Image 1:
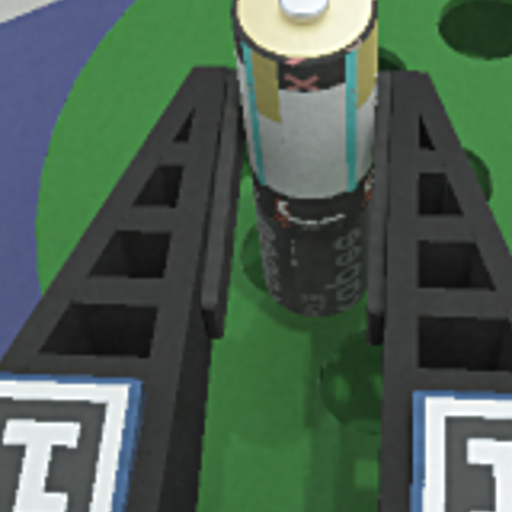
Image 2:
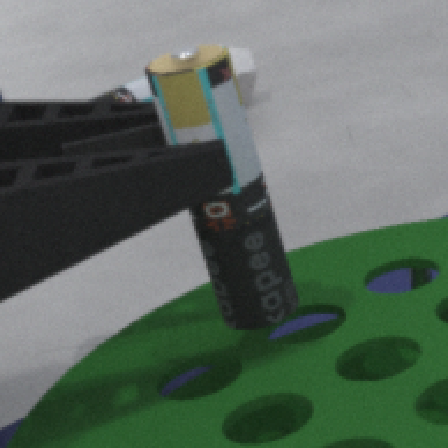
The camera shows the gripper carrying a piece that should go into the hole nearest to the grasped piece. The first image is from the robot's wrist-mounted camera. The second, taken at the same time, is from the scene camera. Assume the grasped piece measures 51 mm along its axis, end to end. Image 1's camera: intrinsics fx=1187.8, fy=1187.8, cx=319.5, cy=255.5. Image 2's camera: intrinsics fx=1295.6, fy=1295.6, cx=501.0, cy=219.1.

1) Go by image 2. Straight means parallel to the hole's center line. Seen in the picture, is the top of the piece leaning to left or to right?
left

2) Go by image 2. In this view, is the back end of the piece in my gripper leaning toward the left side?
Yes

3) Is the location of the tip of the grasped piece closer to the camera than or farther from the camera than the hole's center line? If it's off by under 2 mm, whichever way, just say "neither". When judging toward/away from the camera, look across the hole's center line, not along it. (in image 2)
closer

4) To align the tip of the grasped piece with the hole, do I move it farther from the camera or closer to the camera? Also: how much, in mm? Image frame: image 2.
farther, 3.3 mm

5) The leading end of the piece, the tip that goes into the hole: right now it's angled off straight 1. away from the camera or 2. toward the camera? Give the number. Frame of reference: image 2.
1

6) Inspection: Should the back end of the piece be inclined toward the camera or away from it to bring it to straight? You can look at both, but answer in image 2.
The back end should be inclined 2° away from the camera.

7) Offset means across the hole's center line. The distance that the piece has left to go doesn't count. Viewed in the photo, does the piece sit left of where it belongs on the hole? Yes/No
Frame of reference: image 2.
Yes

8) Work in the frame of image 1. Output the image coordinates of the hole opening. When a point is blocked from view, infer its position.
(296, 252)

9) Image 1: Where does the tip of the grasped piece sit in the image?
(318, 271)

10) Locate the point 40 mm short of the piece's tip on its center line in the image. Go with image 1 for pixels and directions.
(307, 73)

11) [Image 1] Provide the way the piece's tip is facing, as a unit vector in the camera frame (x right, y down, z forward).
[0.03, 0.52, 0.85]

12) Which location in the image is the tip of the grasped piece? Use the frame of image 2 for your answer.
(261, 311)

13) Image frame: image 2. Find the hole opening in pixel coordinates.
(306, 323)

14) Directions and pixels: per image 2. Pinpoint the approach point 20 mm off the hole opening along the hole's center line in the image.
(283, 228)

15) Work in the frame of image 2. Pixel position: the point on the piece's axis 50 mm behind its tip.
(186, 58)

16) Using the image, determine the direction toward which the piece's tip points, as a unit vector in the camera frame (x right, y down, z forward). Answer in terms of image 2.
[0.18, 0.89, 0.43]

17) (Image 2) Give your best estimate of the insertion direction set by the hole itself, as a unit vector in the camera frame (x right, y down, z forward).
[0.15, 0.91, 0.40]

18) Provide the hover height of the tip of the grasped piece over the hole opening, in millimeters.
6.2 mm

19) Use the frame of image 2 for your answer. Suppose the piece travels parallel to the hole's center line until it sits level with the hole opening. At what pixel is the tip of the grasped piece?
(269, 340)

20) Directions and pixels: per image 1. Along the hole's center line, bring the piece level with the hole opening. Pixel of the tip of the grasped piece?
(320, 295)

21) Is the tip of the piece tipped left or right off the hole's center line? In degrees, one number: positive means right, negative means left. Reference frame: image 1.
-1

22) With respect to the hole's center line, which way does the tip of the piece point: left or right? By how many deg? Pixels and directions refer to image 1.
left, 1 degree
